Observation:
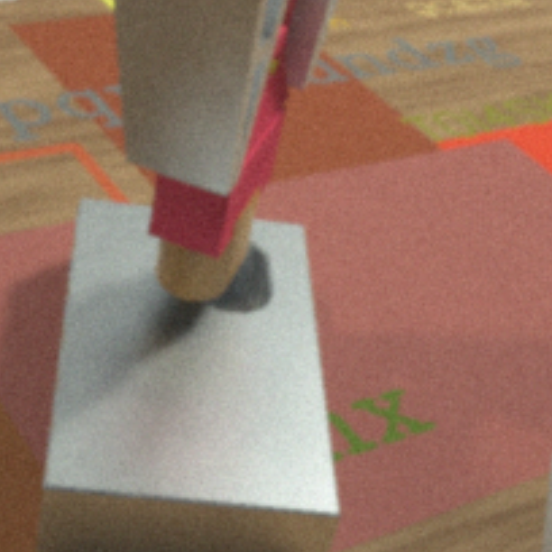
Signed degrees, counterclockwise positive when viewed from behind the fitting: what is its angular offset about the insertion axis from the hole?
-21.2
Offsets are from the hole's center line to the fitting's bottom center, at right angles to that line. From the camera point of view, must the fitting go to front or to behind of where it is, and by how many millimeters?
To behind, 7 mm
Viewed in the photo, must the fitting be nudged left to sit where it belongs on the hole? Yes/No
No
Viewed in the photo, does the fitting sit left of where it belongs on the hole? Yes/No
Yes
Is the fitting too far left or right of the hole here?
left
